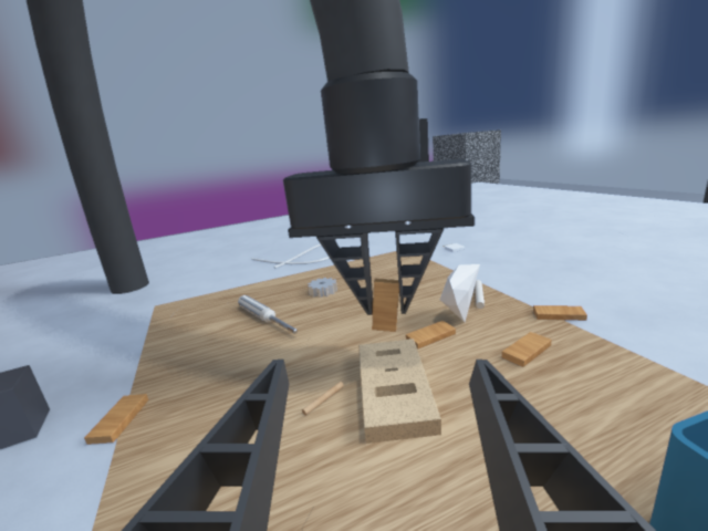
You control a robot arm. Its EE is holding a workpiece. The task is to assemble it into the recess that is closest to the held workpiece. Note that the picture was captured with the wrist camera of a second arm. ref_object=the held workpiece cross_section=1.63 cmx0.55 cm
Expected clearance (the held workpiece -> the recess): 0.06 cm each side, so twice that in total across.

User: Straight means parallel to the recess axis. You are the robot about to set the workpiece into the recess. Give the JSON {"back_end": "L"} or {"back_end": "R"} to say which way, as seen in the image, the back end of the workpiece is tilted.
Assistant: {"back_end": "R"}
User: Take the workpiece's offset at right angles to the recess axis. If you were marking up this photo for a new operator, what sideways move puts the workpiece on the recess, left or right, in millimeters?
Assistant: Right, 1.1 mm
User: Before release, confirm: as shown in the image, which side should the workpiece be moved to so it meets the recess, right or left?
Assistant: Right
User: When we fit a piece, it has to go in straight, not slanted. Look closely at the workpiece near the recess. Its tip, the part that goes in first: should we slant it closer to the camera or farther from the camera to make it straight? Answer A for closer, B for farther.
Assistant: A
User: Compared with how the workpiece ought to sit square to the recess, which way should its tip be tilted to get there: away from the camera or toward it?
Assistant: Toward it
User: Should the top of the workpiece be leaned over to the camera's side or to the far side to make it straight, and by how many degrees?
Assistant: To the far side, 4.9 degrees.
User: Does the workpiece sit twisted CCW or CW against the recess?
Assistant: It sits twisted 9.2° CW.
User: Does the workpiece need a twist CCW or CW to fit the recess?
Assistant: It needs a 9.2° twist CCW.
